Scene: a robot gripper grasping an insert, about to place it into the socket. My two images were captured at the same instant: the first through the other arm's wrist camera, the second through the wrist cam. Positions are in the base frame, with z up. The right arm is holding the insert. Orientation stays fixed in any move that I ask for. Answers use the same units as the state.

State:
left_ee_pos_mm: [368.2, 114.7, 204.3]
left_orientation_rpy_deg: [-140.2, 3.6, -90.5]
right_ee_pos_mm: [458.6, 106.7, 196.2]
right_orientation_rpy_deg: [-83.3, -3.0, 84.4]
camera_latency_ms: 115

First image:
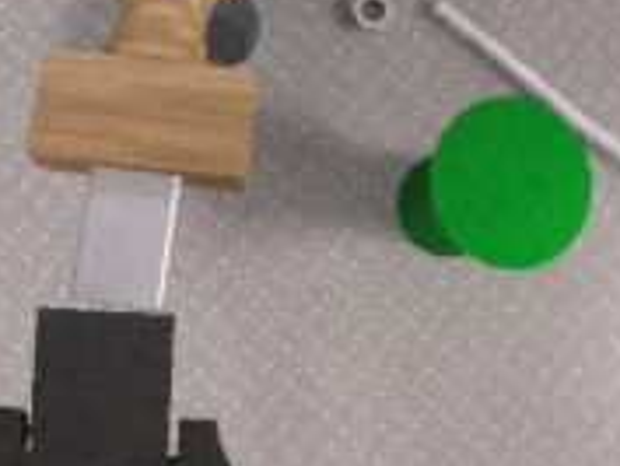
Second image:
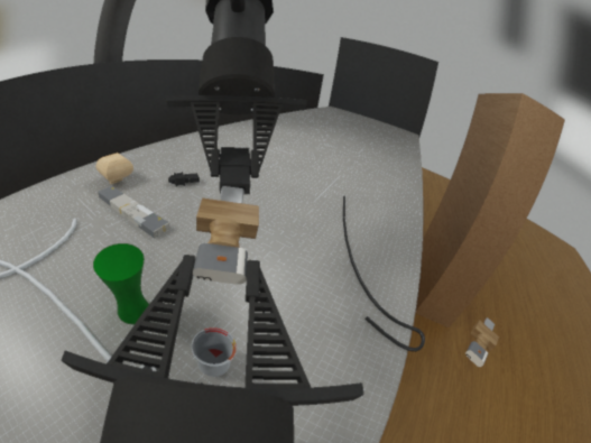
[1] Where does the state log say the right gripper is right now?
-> [458.6, 106.7, 196.2]
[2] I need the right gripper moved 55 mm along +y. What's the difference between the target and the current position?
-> [0.0, 55.0, 0.0]
